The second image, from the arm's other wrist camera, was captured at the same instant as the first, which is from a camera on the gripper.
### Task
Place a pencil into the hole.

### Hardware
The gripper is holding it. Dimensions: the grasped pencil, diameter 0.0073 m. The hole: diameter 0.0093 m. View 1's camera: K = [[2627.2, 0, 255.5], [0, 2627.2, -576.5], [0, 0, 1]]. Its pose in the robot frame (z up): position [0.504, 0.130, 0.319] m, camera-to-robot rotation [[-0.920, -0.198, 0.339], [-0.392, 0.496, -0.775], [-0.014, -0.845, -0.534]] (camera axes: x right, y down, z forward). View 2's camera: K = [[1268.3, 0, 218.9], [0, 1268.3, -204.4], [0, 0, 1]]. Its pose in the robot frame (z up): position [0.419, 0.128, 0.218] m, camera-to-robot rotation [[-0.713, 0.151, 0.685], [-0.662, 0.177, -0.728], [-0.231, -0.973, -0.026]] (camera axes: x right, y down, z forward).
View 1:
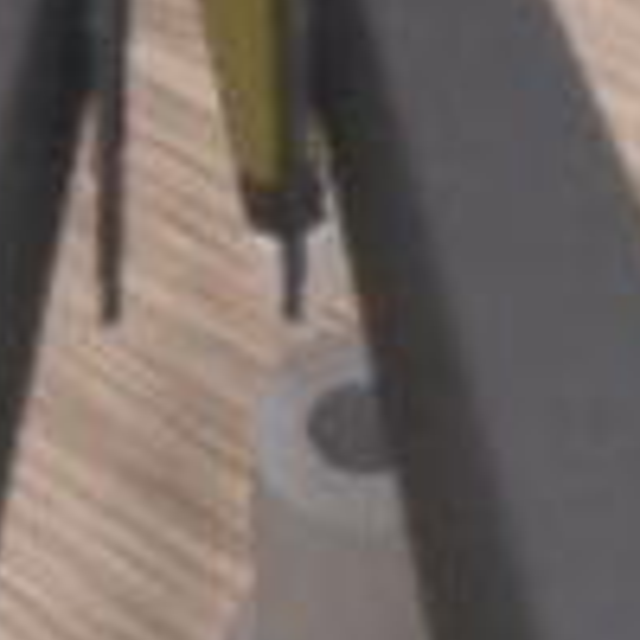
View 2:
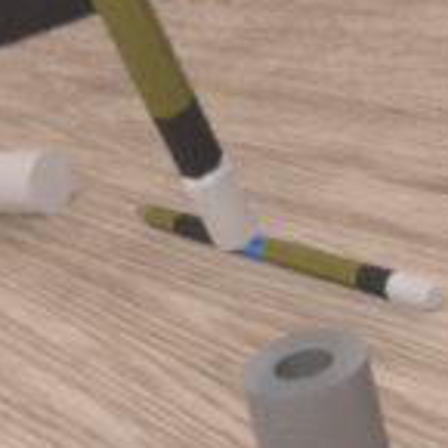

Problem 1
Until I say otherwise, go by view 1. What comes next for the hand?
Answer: Tilt the pencil's back end 4° to the right and 18° further from the camera, pivoting on its bottom. Move the pencil 5 mm to the right and 1 mm further from the camera. Then slide it straight in.
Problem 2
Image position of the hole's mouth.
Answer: x=362, y=423
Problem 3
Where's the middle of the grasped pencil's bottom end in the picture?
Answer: x=299, y=272
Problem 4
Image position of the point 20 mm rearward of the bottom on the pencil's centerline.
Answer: x=279, y=169
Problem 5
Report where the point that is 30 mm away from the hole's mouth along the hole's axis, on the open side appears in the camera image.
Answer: x=365, y=180
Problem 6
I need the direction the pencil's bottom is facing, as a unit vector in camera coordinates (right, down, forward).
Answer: [0.09, 0.64, 0.77]
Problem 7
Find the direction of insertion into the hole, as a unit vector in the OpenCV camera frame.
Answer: [0.01, 0.85, 0.53]
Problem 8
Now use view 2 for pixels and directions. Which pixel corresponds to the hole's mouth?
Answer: x=303, y=361
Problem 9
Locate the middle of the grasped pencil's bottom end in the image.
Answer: x=238, y=237
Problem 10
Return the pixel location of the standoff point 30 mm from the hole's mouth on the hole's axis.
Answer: x=257, y=170
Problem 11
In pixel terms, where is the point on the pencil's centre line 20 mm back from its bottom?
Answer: x=186, y=132
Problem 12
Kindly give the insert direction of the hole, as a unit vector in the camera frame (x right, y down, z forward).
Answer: [0.23, 0.97, 0.03]
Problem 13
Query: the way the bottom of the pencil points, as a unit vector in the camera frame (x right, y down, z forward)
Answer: [0.39, 0.87, 0.29]
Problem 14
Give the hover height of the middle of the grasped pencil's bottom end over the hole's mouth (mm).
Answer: 20
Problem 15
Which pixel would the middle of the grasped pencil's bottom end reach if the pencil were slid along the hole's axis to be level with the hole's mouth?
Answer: x=269, y=366
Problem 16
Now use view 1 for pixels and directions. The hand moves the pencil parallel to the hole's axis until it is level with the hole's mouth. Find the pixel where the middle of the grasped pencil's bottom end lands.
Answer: x=300, y=432
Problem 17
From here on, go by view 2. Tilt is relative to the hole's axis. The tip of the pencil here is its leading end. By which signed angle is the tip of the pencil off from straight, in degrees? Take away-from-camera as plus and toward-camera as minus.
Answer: +15°
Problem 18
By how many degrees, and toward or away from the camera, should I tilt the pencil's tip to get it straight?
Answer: 15 degrees, toward the camera.
